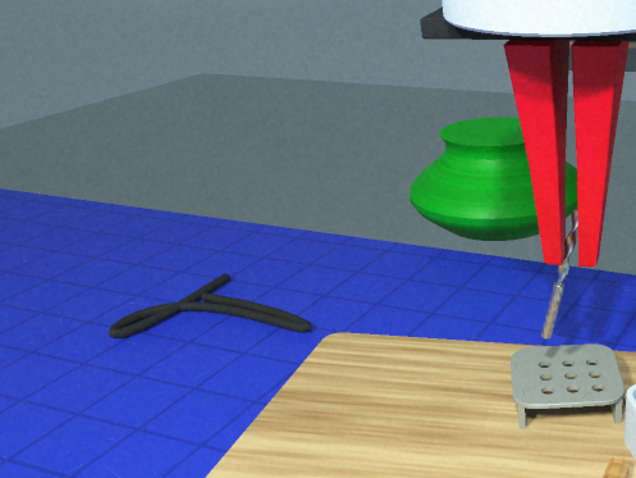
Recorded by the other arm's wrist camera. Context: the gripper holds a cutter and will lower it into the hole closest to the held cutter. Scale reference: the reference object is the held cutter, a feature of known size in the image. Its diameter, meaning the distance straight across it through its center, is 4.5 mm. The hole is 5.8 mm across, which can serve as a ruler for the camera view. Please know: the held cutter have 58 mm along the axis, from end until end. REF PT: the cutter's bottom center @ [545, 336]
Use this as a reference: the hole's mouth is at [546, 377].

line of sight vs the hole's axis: 58°
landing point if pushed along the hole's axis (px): [546, 376]
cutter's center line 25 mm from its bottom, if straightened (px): [544, 283]
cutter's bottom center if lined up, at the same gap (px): [545, 337]
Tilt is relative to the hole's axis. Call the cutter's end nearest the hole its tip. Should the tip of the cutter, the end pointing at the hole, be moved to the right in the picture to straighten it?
Yes
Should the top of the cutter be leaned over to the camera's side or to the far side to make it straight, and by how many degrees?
To the far side, 3 degrees.
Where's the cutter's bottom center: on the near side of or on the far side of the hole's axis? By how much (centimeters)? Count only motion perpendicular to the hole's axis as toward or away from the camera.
far side, 0.1 cm
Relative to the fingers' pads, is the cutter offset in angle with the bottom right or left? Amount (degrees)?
left, 14°
